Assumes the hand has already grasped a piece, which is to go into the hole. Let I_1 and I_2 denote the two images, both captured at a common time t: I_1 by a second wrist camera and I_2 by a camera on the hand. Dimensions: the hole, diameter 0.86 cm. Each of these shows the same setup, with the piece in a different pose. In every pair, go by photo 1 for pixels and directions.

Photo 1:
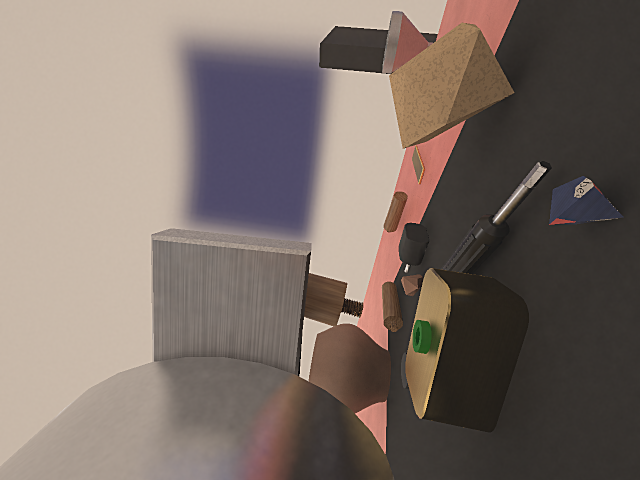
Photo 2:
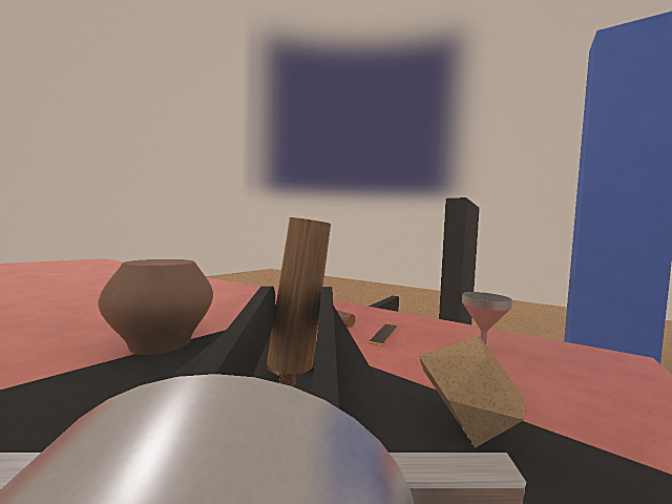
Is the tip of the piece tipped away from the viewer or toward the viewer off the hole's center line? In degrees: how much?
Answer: Away, 2°
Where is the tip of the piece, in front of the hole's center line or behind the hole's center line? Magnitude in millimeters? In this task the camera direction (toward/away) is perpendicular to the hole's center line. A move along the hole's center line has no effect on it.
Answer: In front, 8.4 mm
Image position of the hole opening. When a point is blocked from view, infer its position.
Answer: (416, 335)

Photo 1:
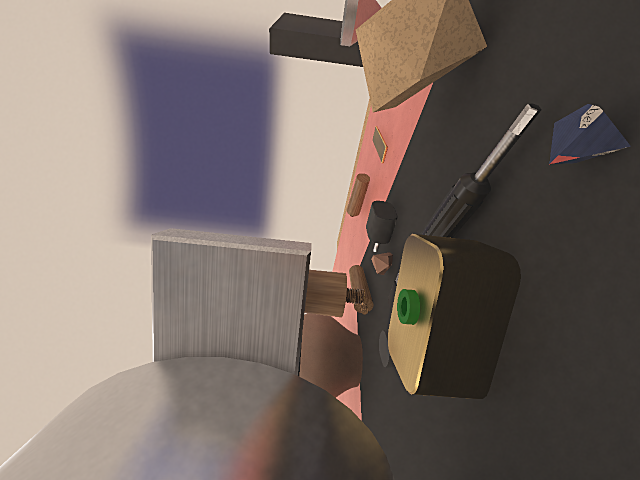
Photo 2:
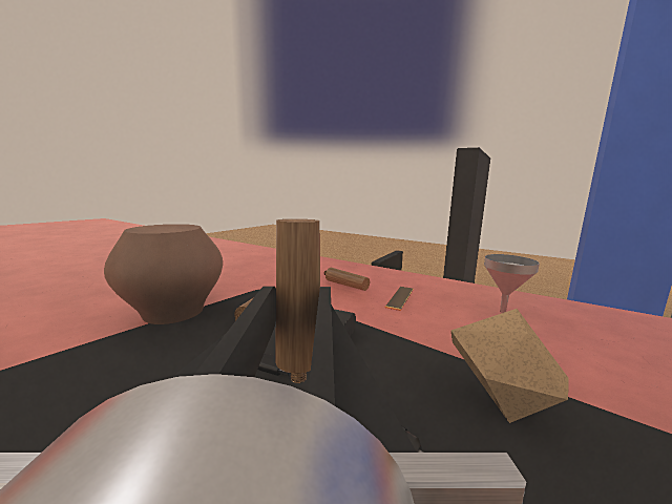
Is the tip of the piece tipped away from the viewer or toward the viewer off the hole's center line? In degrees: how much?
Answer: Toward, 2°
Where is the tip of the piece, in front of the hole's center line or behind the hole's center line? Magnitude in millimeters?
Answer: Behind, 12.5 mm
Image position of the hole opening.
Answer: (403, 306)

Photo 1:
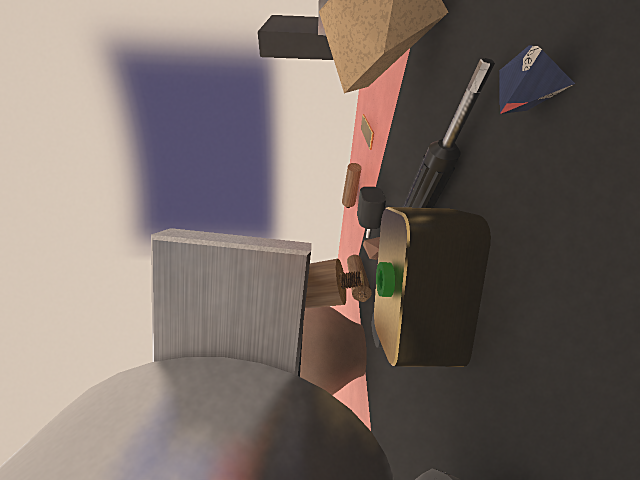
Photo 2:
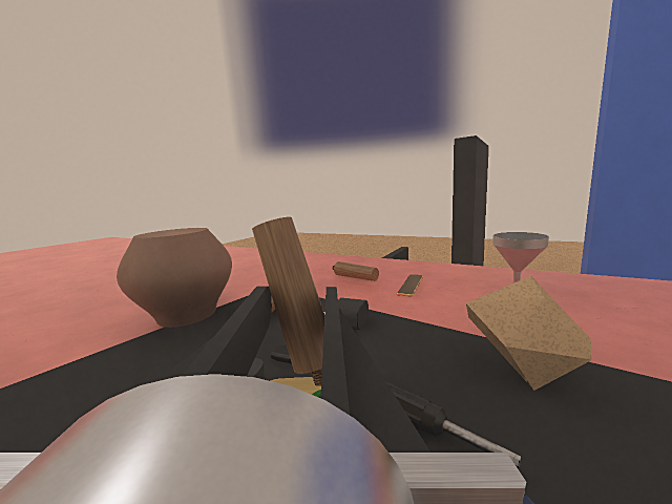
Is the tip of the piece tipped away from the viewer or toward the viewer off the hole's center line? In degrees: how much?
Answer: Toward, 17°
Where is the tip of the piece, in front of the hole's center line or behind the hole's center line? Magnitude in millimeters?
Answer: Behind, 2.7 mm
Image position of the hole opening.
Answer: (379, 279)

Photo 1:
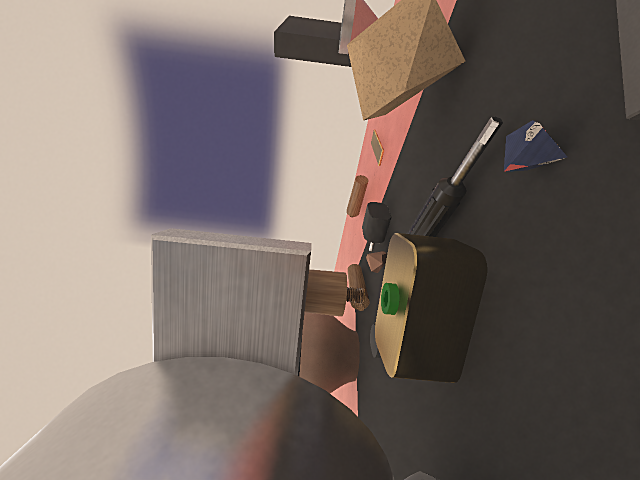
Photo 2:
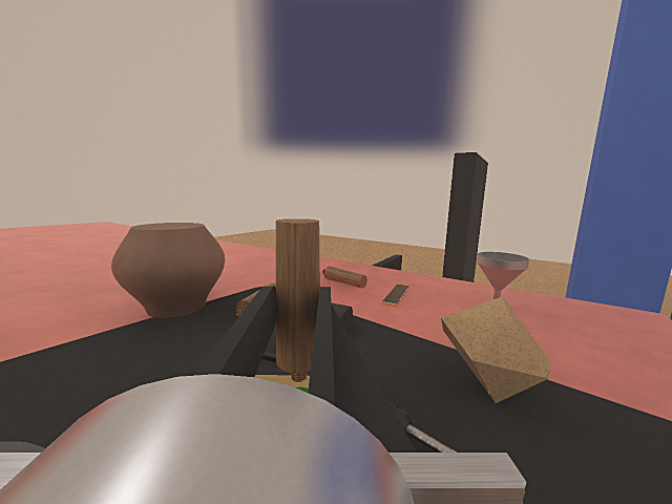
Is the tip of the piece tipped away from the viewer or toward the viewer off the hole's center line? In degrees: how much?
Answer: 0°
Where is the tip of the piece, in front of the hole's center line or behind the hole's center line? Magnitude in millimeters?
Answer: 0.0 mm
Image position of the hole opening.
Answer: (385, 298)

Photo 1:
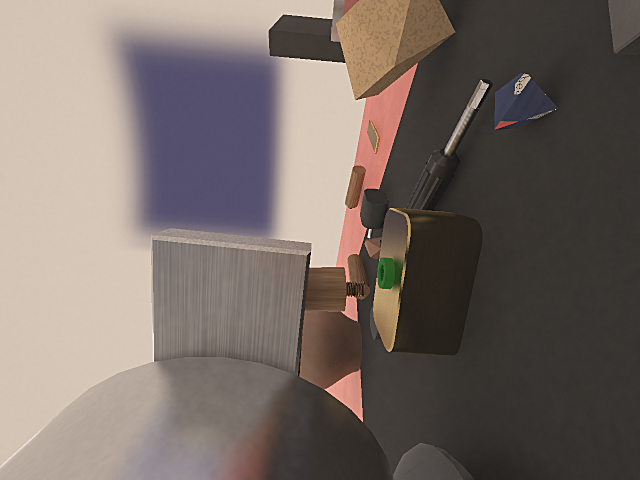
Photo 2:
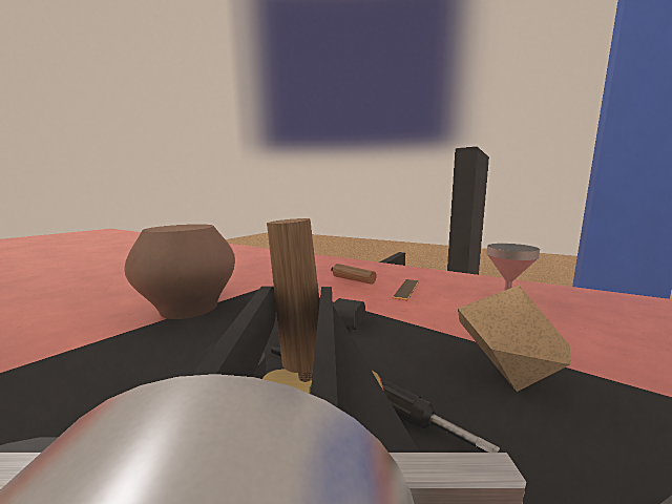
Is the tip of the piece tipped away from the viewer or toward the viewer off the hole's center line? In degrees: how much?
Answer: Toward, 1°
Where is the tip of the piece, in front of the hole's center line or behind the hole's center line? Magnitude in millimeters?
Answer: Behind, 1.7 mm
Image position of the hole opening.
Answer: (381, 272)
